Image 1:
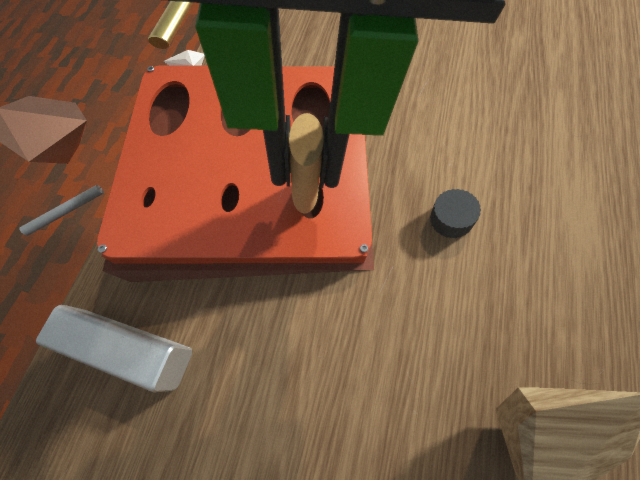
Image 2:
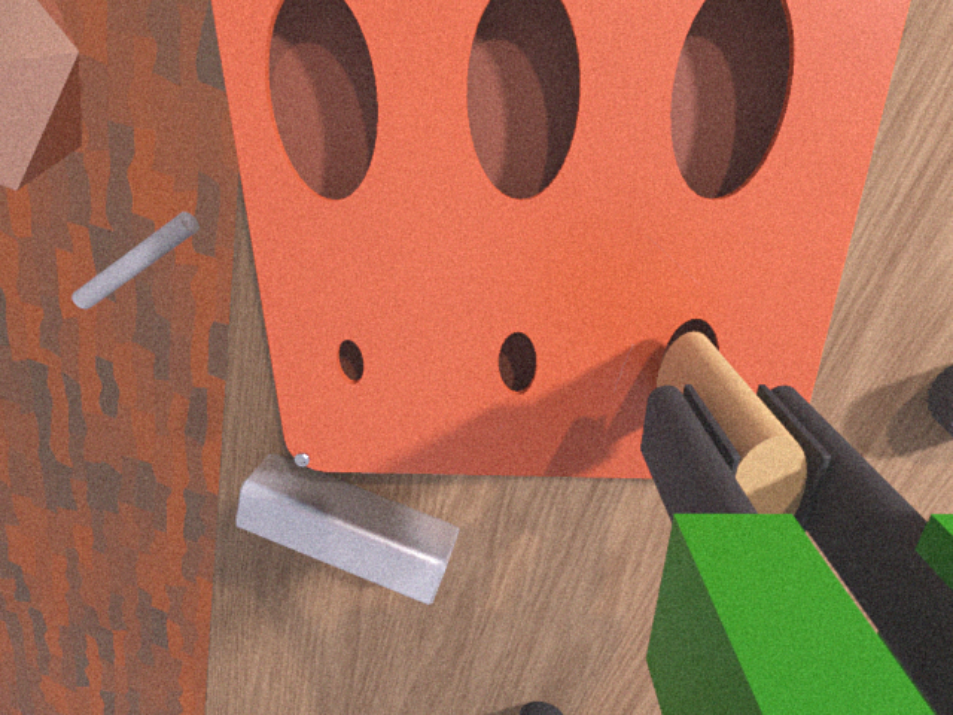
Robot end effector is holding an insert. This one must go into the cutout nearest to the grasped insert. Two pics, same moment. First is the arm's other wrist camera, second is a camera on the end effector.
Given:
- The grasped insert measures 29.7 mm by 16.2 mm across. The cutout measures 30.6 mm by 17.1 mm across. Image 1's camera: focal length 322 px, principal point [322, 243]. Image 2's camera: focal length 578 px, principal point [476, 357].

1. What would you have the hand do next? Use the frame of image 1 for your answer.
Swing the insert's rear end 2.7 deg to the left and 2.9 deg further from the camera, pivoting on its leading end. Move the insert 3.3 mm to the right. Then guide it straight in.
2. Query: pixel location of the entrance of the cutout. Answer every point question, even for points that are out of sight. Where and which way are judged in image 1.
[310, 197]
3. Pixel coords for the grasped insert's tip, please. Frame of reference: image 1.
[304, 191]
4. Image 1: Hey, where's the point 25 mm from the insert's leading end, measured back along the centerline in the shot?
[305, 169]
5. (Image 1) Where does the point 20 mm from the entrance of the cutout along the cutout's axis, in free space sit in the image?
[309, 179]
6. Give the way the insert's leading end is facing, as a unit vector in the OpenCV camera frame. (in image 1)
[-0.07, 0.33, 0.94]
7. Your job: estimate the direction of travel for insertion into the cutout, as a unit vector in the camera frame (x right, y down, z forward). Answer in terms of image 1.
[-0.02, 0.38, 0.93]
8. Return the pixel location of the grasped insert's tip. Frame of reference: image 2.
[685, 378]
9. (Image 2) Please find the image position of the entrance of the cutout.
[689, 366]
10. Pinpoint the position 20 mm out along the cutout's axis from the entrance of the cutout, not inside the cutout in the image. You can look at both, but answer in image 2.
[710, 397]
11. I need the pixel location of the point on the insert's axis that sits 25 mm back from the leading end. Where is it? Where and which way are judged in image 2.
[717, 426]
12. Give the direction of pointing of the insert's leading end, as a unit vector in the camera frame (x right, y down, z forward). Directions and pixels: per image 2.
[0.00, -0.44, 0.90]
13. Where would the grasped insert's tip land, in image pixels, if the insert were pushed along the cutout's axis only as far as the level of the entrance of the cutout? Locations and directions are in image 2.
[678, 367]
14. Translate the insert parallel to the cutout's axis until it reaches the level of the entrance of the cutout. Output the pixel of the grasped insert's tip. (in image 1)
[305, 197]
